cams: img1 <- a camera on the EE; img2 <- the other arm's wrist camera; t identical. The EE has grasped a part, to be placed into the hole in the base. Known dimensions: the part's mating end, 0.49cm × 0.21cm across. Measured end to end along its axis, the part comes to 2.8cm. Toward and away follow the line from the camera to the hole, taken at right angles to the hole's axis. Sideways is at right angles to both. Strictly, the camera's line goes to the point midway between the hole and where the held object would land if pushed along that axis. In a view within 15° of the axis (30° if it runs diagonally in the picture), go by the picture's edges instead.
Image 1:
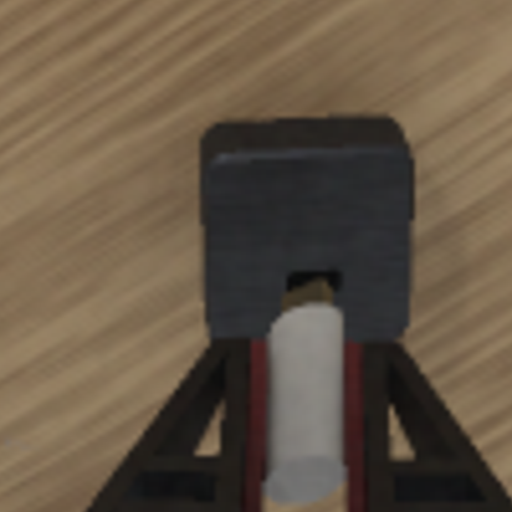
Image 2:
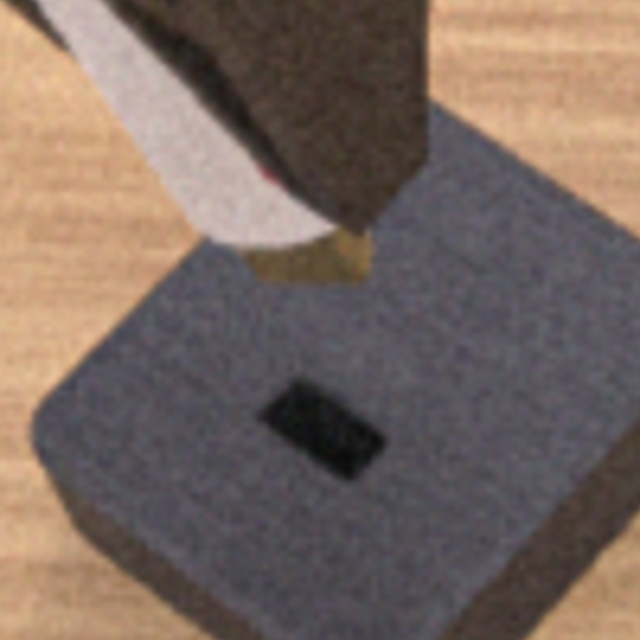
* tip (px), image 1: [306, 293]
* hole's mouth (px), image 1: [314, 283]
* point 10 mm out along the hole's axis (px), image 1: [325, 335]
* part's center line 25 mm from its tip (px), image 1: [305, 460]
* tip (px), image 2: [317, 263]
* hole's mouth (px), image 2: [323, 427]
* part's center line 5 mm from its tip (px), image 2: [277, 200]
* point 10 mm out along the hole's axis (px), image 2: [275, 310]
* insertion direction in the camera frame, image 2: [0.02, 0.54, 0.84]
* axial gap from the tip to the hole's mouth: 7.4 mm
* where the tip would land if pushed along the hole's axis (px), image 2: [351, 351]
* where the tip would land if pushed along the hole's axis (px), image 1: [298, 256]
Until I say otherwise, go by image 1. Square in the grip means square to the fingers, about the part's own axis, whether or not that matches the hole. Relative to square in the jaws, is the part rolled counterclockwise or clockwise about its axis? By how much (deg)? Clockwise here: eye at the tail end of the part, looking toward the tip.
counterclockwise, 29°
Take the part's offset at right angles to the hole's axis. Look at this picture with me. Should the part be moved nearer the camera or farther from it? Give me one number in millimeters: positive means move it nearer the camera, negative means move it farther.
-3.7 mm
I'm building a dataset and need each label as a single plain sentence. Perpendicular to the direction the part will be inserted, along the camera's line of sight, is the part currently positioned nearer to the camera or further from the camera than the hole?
It is positioned nearer to the camera.
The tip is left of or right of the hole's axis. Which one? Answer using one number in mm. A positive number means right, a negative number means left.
-0.9
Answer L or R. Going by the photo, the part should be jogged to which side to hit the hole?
R
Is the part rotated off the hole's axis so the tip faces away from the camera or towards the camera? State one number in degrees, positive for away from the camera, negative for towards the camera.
-3
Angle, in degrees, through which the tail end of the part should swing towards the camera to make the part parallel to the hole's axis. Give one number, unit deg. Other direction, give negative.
3
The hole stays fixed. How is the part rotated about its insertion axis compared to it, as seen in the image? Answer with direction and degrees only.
counterclockwise 29 degrees
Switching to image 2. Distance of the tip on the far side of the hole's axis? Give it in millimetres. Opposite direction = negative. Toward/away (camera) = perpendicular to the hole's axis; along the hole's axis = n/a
3.0
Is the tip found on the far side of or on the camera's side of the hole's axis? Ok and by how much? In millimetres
far side, 3.0 mm
